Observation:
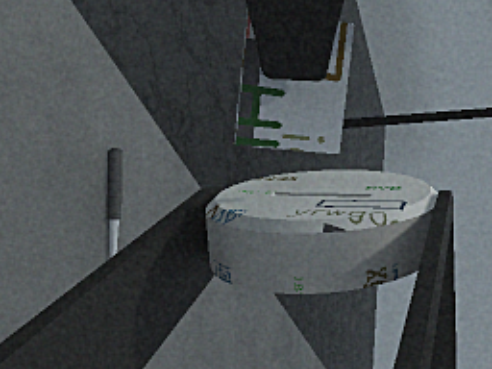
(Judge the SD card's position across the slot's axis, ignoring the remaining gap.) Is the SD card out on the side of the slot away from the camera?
No
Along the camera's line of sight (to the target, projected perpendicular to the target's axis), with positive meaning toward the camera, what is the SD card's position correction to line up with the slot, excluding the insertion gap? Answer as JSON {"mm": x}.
{"mm": -4}
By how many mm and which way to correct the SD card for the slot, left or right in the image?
7 mm right
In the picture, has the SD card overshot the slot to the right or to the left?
It has overshot to the left.
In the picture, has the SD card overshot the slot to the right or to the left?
It has overshot to the left.
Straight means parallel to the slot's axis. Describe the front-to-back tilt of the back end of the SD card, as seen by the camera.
Leaning away from the camera
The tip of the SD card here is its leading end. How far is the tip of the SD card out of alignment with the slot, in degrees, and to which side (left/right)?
9 degrees, left
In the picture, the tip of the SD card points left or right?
left
